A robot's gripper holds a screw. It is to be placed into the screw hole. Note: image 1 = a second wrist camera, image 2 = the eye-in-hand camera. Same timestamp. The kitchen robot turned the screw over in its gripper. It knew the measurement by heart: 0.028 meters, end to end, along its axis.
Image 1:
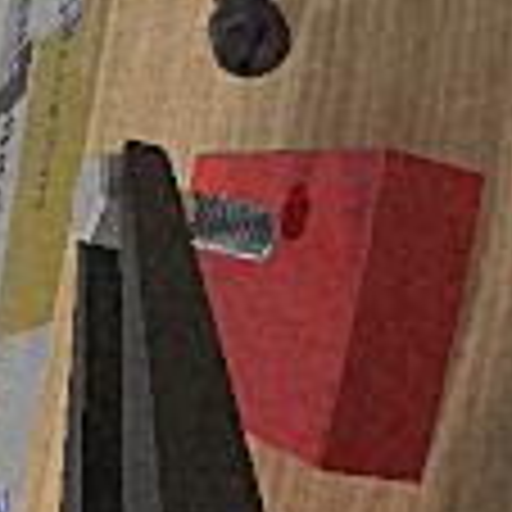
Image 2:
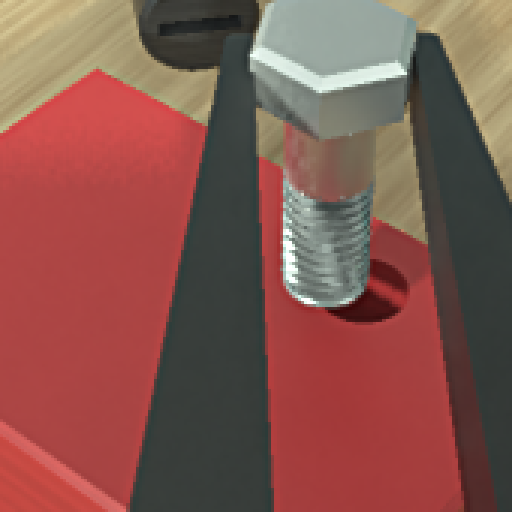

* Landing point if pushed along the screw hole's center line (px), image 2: (324, 305)
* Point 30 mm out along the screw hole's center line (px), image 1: (103, 168)
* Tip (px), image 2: (325, 279)
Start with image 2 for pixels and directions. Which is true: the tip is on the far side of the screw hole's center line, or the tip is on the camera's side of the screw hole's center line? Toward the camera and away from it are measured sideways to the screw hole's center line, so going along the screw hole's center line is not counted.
Camera's side
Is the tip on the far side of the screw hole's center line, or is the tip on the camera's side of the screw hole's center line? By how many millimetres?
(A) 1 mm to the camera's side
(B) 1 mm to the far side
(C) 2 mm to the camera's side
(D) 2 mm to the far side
C
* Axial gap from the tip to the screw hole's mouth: 3 mm
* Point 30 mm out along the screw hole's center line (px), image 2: (377, 28)
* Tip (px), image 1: (265, 234)
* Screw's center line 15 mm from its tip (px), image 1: (171, 213)
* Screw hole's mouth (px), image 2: (361, 289)
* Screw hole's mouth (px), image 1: (295, 213)
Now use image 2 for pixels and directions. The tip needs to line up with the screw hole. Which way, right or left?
Right
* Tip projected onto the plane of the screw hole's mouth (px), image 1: (285, 238)
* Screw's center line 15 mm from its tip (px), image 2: (330, 153)
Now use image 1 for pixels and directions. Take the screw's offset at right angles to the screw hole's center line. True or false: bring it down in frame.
False
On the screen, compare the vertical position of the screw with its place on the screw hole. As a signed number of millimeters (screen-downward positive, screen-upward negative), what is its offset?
+4 mm
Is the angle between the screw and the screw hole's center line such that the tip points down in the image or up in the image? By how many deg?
0°
